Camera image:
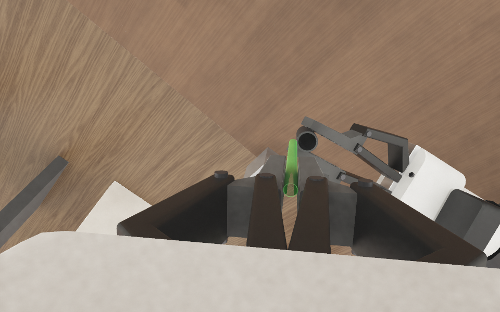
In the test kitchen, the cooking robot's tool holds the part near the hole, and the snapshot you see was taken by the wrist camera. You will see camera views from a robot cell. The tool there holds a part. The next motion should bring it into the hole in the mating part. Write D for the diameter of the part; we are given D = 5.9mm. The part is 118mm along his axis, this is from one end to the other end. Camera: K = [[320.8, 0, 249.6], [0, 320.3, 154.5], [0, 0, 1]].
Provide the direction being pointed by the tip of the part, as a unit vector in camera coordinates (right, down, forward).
[0.14, -0.20, 0.97]
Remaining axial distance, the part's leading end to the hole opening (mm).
Can't tell exactly from nearly end-on: probably 0 to 26 mm. A look from the side would settle it.
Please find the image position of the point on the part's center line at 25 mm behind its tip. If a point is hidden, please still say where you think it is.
(292, 148)
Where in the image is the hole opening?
(307, 141)
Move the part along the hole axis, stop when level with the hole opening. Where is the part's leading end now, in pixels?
(293, 141)
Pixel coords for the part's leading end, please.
(293, 142)
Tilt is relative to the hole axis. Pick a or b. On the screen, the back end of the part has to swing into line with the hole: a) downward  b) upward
b
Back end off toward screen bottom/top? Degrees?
Toward screen bottom, 2°
